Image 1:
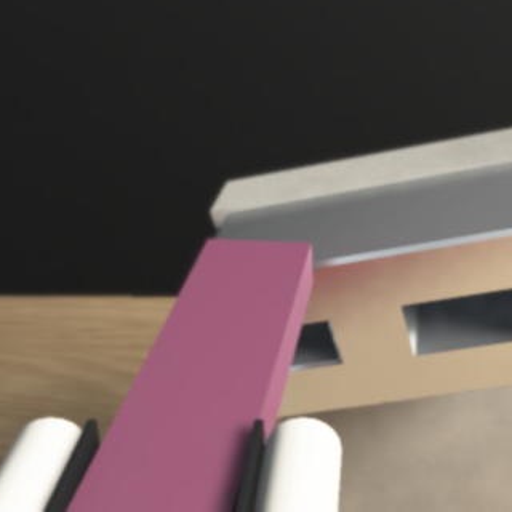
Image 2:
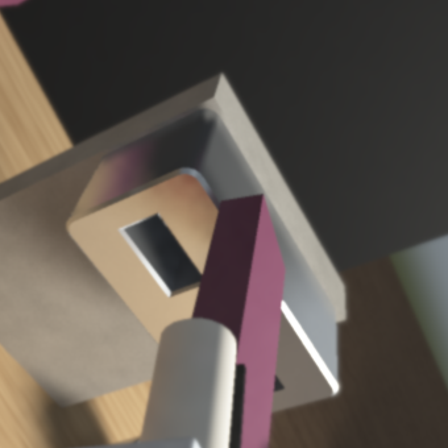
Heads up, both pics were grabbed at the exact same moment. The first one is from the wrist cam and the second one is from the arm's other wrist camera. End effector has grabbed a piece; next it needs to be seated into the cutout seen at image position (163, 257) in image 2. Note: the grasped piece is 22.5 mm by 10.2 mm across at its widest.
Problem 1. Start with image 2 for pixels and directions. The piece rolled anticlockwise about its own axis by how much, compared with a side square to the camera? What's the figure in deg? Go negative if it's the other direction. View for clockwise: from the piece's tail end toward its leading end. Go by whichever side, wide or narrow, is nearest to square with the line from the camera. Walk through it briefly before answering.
Across its leading end, its midline runs from (236, 237) to (272, 231)
Square to the camera, that would run from (236, 231) to (272, 237)
So it's rolled about 22° anticlockwise
=> 22

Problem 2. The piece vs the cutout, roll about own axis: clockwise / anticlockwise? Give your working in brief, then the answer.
Across its leading end, its midline runs from (236, 237) to (272, 231)
Matched to the cutout, that would run from (238, 240) to (271, 228)
So it's rolled about 14° clockwise
=> Clockwise

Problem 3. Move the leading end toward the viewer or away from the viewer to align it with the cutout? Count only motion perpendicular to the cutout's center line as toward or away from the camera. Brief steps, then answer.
Image 2: leading end at (254, 234), cutout at (163, 257)
Image 1: leading end at (261, 259), cutout at (285, 349)
Let g be the gap along the axis, d the offset away from image 2's camera, and s the offset to the right in image 2
s ≈ 20.5 mm
In image 2 it looks -11.7 mm out along the axis: 0.64 g + 0.77 d - 0.07 s = -11.7
In image 1 it looks -10.7 mm across the axis (right is positive): 0.98 d + 0.2 s = -10.7
Solving: g = 2.1 mm, d = -15.1 mm
=> Away
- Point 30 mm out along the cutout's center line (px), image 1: (256, 449)
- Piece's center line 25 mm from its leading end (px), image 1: (232, 333)
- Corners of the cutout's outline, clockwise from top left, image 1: (232, 338), (327, 323), (339, 361), (245, 375)
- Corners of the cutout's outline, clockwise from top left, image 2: (122, 230), (157, 216), (203, 282), (170, 294)
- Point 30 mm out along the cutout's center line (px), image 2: (137, 340)
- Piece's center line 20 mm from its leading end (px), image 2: (245, 288)
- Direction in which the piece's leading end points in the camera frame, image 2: [0.13, -0.59, 0.80]
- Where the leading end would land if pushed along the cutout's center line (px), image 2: (255, 229)
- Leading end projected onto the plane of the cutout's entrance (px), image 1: (263, 254)
